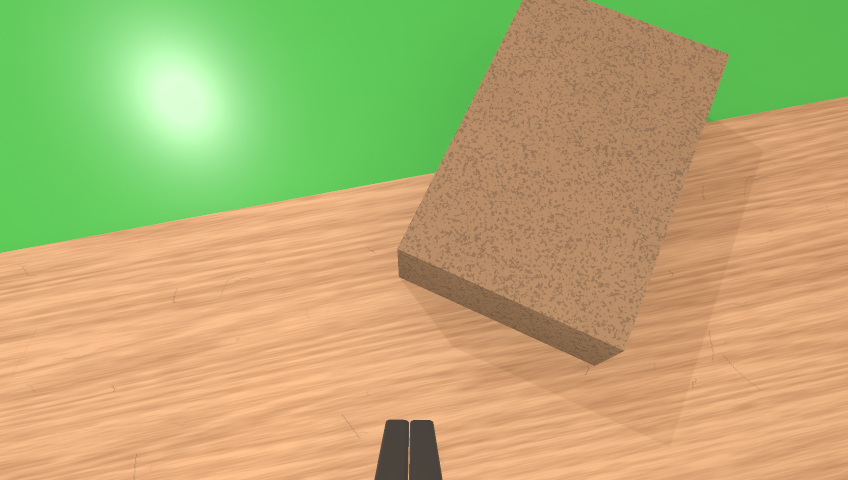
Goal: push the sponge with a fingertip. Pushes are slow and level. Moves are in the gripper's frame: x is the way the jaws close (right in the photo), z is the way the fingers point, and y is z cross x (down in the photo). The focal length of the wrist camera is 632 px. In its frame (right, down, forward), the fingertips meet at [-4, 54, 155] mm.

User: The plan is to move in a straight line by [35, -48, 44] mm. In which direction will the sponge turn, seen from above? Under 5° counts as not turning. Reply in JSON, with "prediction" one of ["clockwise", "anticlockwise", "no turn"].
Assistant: {"prediction": "no turn"}

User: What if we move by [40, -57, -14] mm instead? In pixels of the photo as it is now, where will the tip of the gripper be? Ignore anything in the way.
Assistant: [624, 279]

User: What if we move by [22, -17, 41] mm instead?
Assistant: [485, 315]

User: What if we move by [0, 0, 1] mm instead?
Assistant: [409, 456]

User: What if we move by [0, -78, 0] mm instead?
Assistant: [414, 146]
